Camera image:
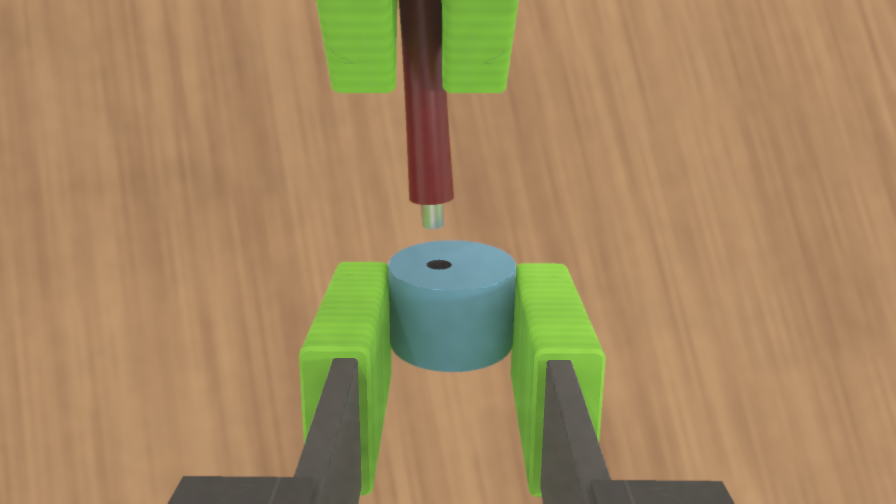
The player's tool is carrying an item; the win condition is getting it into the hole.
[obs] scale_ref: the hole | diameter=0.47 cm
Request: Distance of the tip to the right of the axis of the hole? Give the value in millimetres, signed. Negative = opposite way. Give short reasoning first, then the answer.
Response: Tip at (433, 225), hole at (439, 264)
Gap along the axis ≈ 7.7 mm
Pushed straight in, it lands at (433, 264)
Its miss has a component of 5.9 px left
Scale that way ≈ 5.48 px/mm
Offset = 5.9 / 5.48 = 1.1 mm
Final answer: -1.1

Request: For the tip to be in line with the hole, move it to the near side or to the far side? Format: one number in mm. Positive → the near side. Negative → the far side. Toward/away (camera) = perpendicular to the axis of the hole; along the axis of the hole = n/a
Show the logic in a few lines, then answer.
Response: Tip at (433, 225), hole at (439, 264)
Gap along the axis ≈ 7.7 mm
Pushed straight in, it lands at (433, 264)
Its miss has a component of 0.1 px to the near side
Scale that way ≈ 2.15 px/mm
Offset = 0.1 / 2.15 = 0.0 mm
Final answer: 0.0

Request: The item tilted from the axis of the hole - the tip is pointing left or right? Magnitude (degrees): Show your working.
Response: Tip at (433, 225)
30 mm back along its center line: (423, 53)
If it were straight, that would be at (433, 53)
The difference has a component of 9.9 px left
At about 6.09 px/mm, that's 9.9 / 6.09 = 1.6 mm
Its back end leans asin(1.6 / 30) = 3° that way, so its tip points right
Final answer: 3° right
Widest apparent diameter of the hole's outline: 25 px
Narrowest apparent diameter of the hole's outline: 10 px
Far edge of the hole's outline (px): (439, 259)
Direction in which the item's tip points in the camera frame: [0.05, 0.92, 0.38]
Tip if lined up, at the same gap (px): (439, 225)
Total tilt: 3°
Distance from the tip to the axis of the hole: 1.1 mm
